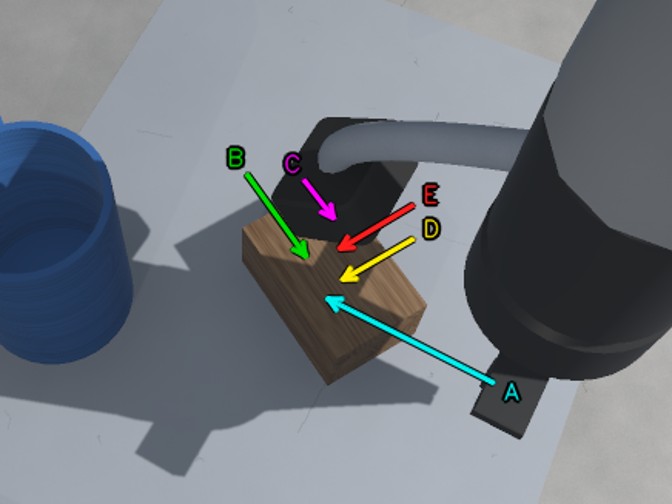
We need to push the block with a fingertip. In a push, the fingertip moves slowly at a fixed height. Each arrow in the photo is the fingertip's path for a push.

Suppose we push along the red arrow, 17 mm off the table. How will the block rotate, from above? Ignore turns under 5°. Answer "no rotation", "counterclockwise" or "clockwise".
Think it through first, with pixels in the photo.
The push goes from [412, 205] to [340, 248].
In the photo, it goes mostly left.
The center of mass is at [329, 281].
The push's line passes above the center of mass.
Pushing left, above the center of mass, turns it counterclockwise.
Answer: counterclockwise
